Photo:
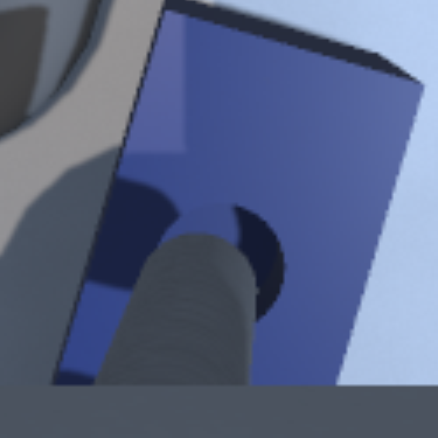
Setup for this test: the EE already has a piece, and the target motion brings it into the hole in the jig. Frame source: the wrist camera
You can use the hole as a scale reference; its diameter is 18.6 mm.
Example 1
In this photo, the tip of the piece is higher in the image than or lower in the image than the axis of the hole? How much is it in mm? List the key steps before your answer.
Tip at [197, 292], hole at [219, 268]
Gap along the axis ≈ 18.7 mm
Pushed straight in, it lands at [194, 253]
Its miss has a component of 15.4 px toward the top of the picture
Scale that way ≈ 7.06 px/mm
Offset = 15.4 / 7.06 = 2.2 mm
So: 2.2 mm higher
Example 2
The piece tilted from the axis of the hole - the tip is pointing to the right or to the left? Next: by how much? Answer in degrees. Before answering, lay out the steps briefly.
Tip at [197, 292]
30 mm back along its center line: [178, 370]
If it were straight, that would be at [203, 374]
The difference has a component of 25.5 px to the left
At about 9.62 px/mm, that's 25.5 / 9.62 = 2.7 mm
Its rear end leans asin(2.7 / 30) = 5° that way, so its tip points to the right
So: 5° right
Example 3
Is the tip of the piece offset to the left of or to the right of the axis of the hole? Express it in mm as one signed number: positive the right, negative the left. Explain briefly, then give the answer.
Tip at [197, 292], hole at [219, 268]
Gap along the axis ≈ 18.7 mm
Pushed straight in, it lands at [194, 253]
Its miss has a component of 25.2 px to the left
Scale that way ≈ 7.1 px/mm
Offset = 25.2 / 7.1 = 3.5 mm
So: -3.5
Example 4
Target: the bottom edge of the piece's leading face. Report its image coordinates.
[197, 351]
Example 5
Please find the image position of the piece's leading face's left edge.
[137, 291]
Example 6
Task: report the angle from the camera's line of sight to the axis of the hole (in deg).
15
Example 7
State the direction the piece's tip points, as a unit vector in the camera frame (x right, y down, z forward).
[0.02, 0.00, 1.00]
